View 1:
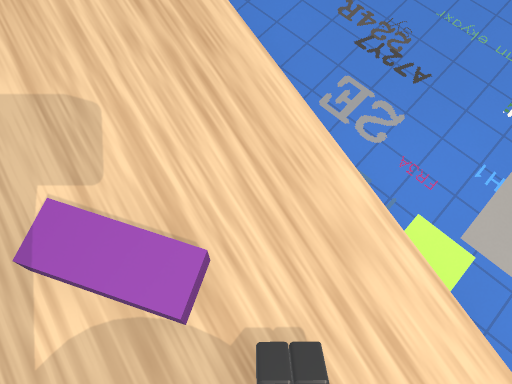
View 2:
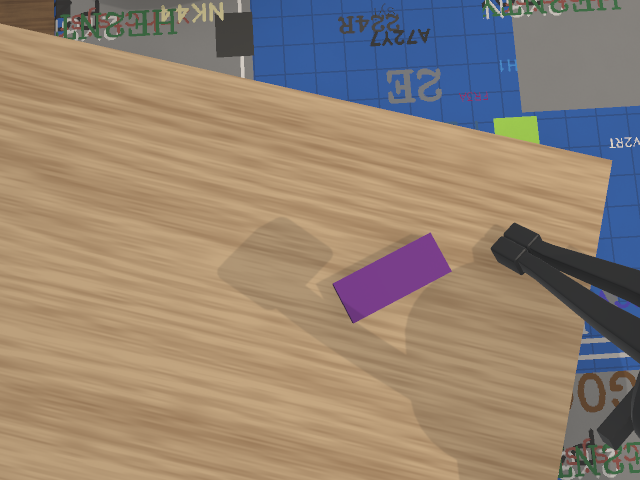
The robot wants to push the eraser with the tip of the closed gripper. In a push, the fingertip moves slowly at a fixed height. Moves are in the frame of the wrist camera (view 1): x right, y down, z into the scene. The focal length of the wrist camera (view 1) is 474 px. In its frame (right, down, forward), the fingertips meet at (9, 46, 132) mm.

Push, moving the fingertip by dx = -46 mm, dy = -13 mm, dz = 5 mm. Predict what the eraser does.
It slides, and turns clockwise by about 25° (seen from above).

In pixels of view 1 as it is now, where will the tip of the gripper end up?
(126, 309)
